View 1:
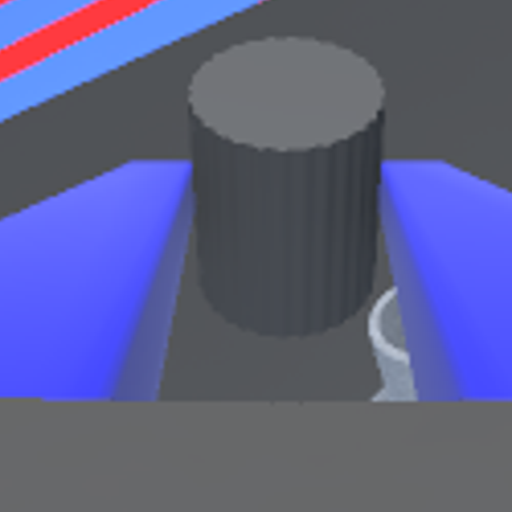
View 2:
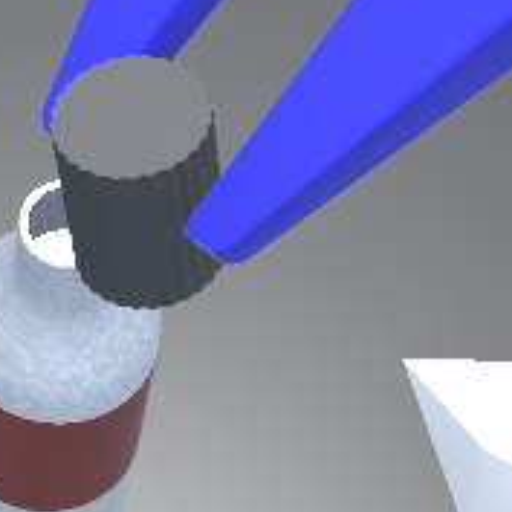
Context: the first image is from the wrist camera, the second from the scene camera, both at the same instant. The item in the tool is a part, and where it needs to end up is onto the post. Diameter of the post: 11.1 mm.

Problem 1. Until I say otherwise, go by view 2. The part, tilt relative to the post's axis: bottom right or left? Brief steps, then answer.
Bottom at [150, 248]
20 mm back along its center line: [131, 118]
If it were straight, that would be at [169, 145]
The difference has a component of 41.7 px left
At about 10.35 px/mm, that's 41.7 / 10.35 = 4.0 mm
Its back end leans asin(4.0 / 20) = 12° that way, so its bottom points right
=> Right
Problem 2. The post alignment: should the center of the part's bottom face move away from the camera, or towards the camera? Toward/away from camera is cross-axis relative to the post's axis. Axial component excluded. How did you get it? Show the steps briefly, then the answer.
View 2: bottom at [150, 248], post at [69, 223]
View 1: bottom at [286, 274], post at [425, 316]
Let g be the gap along the axis, d the offset away from view 2's camera, and s the offset to the right in view 2
s ≈ 8.9 mm
In view 2 it looks -1.6 mm out along the axis: 0.5 g + 0.86 d - 0.03 s = -1.6
In view 1 it looks 6.8 mm out along the axis: 0.69 g - 0.61 d - 0.4 s = 6.8
Solving: g = 9.0 mm, d = -6.8 mm
=> Away
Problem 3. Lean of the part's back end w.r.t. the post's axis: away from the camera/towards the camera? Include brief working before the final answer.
If it were straight, the part would be seen about 30° from end-on
It's seen about 39° from end-on
Its back end leans 39 - 30 = 9° away from the camera, so its bottom points towards the camera
=> Away
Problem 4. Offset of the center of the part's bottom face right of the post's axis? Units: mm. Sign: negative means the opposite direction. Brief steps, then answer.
Bottom at [150, 248], post at [69, 223]
Gap along the axis ≈ 8.9 mm
Pushed straight on, it lands at [142, 290]
Its miss has a component of 82.9 px right
Scale that way ≈ 9.35 px/mm
Offset = 82.9 / 9.35 = 8.9 mm
=> +8.9
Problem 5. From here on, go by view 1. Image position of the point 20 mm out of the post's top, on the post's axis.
[383, 156]
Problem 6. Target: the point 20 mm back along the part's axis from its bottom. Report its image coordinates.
[286, 93]
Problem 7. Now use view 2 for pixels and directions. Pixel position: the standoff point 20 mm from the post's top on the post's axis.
[81, 122]
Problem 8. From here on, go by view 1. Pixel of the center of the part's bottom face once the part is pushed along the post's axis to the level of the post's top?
[309, 339]
